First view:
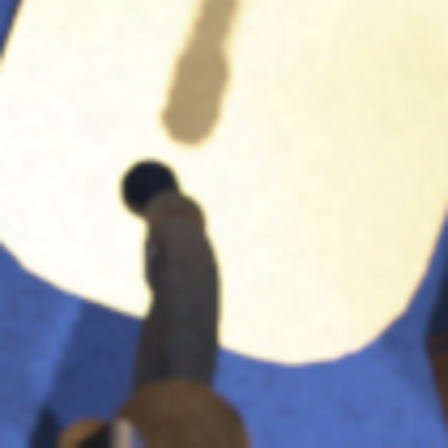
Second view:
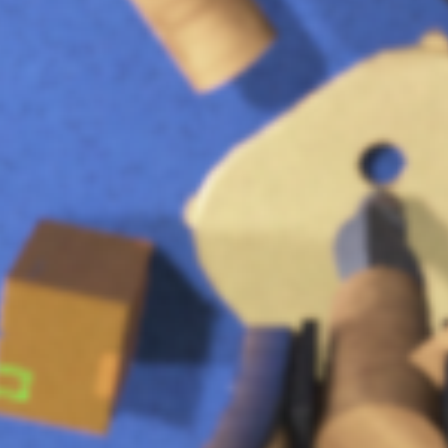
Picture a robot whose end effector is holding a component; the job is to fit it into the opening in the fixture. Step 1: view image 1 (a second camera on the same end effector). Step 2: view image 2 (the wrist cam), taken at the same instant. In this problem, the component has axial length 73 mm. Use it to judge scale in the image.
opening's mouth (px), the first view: (149, 189)
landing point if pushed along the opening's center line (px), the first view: (175, 173)
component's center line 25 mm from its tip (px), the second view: (381, 279)
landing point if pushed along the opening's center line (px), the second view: (381, 187)
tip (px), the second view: (381, 211)
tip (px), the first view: (175, 221)
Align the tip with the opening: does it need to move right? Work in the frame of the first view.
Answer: no
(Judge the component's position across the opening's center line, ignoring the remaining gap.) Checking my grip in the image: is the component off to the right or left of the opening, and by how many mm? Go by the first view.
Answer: Right, 3.1 mm
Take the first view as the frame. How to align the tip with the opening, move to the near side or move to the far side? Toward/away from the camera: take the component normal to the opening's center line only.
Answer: far side
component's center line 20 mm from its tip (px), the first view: (176, 336)
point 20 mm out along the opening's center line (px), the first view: (147, 292)
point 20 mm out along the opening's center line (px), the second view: (382, 213)
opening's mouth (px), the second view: (382, 165)
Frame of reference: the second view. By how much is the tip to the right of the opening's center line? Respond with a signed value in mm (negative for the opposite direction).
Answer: -0.1
